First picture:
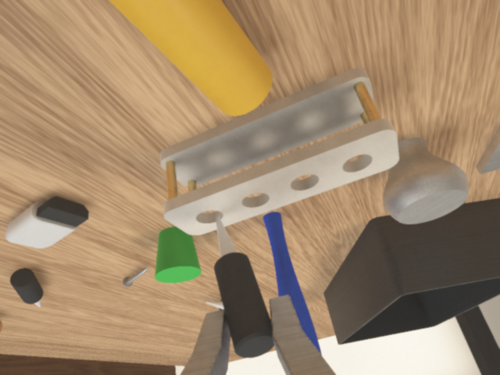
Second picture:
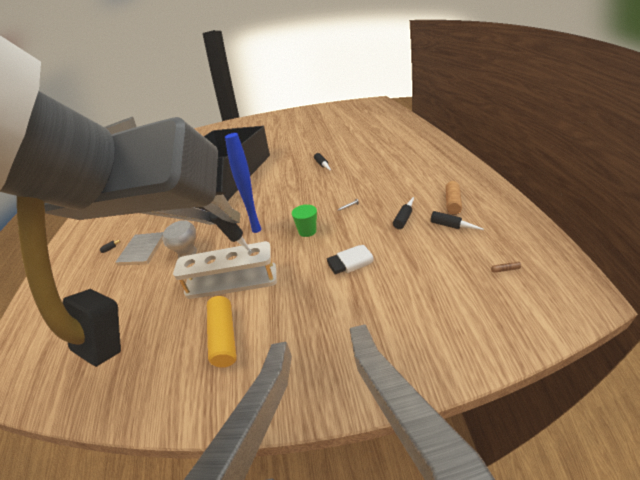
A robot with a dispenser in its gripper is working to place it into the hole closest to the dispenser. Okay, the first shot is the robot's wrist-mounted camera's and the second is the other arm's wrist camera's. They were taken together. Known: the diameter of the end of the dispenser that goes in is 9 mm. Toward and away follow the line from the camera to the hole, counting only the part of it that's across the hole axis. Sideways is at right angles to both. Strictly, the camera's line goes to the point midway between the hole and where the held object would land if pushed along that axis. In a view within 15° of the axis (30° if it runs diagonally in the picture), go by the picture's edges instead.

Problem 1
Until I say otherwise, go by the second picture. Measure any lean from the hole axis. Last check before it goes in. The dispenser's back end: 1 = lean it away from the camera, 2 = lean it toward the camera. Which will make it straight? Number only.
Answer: 1
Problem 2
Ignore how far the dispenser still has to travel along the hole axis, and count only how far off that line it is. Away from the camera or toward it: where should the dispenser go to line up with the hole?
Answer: Toward it
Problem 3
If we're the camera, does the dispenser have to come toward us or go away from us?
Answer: toward us
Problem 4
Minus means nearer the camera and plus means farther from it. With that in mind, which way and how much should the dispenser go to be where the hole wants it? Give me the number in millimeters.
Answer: -2.0 mm
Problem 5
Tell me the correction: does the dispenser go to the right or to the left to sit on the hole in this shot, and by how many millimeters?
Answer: To the right, 3.2 millimeters
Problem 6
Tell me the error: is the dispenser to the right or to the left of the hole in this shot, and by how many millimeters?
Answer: To the left, 3.2 millimeters
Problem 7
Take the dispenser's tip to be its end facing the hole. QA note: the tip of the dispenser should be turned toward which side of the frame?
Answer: Left
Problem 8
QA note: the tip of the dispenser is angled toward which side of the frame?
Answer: Right
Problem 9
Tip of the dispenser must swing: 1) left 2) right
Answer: 1
